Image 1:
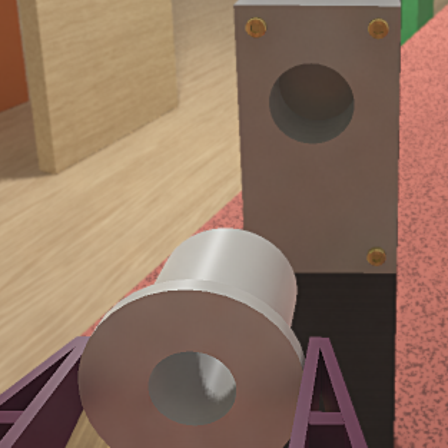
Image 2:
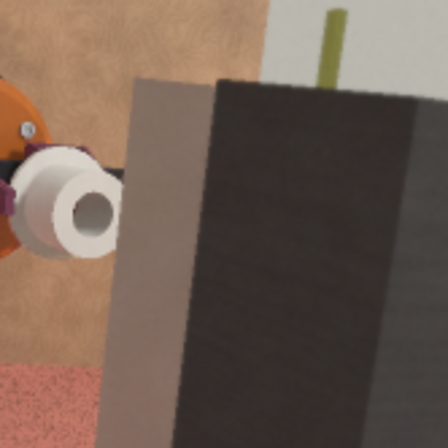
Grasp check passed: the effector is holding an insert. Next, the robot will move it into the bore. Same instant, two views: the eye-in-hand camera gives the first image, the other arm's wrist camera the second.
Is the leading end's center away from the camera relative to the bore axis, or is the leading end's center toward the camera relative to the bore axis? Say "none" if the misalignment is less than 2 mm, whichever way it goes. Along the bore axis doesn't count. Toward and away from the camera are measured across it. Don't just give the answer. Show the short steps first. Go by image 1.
Image 1: leading end at (229, 288), bore at (311, 104)
Image 2: leading end at (92, 215), bore at (220, 230)
Let g be the gap along the axis, d the offset away from image 1's camera, and s the offset to the right in image 1
s ≈ -3.7 mm
In image 1 it looks 31.1 mm out along the axis: 0.37 g + 0.93 d + 0.03 s = 31.1
In image 2 it looks 30.8 mm out along the axis: 0.58 g - 0.41 d + 0.7 s = 30.8
Solving: g = 63.4 mm, d = 8.3 mm
Answer: away

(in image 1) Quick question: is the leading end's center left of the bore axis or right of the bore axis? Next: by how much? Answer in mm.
left, 3.7 mm

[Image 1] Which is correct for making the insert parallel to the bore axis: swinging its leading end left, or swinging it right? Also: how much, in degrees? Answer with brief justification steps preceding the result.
Leading end at (229, 288)
10 mm back along its center line: (212, 335)
If it were straight, that would be at (212, 335)
The difference has a component of 0.0 px left
At about 7.1 px/mm, that's 0.0 / 7.1 = 0.0 mm
Its tail end leans asin(0.0 / 10) = 0° that way
Answer: 0 deg
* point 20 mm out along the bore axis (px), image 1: (301, 136)
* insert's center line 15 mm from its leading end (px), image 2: (65, 205)
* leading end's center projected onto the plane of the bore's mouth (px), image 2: (242, 265)
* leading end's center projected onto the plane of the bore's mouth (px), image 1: (288, 128)

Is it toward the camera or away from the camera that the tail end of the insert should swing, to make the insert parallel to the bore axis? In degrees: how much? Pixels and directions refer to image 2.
0 deg
